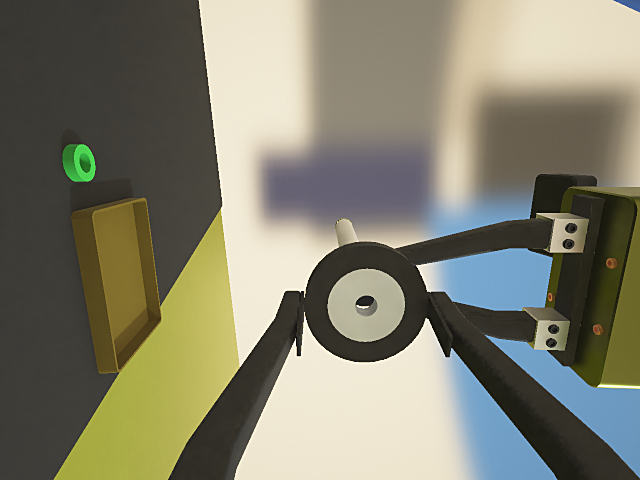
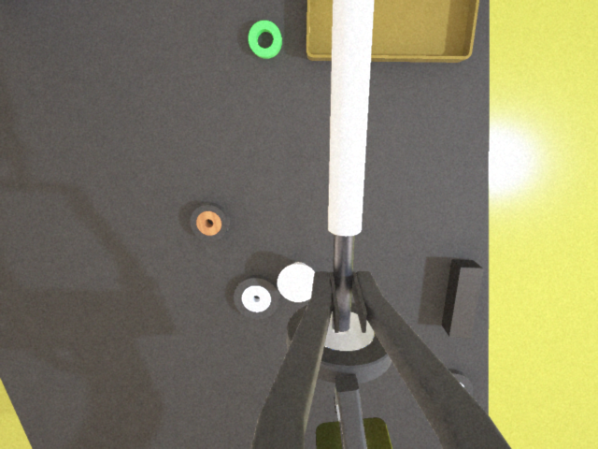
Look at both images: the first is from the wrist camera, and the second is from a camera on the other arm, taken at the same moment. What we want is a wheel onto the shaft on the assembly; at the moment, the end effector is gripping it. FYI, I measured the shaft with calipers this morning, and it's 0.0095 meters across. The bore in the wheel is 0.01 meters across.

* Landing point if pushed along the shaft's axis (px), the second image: (340, 325)
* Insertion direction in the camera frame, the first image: [0.00, -0.25, 0.97]
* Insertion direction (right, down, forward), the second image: [-0.01, -0.94, -0.34]
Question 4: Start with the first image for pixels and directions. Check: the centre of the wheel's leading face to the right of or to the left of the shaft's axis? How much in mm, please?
Left, 0.1 mm
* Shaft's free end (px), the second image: (340, 326)
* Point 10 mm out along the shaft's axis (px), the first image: (366, 306)
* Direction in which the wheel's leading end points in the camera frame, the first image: [-0.01, -0.20, 0.98]
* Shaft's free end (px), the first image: (363, 297)
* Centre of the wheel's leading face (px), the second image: (340, 328)
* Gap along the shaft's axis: 1.4 mm
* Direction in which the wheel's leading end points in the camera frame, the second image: [0.04, -0.94, -0.33]
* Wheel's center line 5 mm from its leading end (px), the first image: (364, 302)
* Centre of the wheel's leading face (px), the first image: (363, 298)
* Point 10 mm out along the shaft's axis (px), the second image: (340, 342)
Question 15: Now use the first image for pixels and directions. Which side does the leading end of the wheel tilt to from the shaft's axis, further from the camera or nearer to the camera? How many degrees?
Further, 2°
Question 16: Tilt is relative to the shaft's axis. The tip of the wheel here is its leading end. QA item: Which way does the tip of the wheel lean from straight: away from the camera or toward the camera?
The tip leans 2° away from the camera.
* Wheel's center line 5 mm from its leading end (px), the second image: (339, 336)
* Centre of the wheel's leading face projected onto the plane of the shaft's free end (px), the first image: (363, 297)
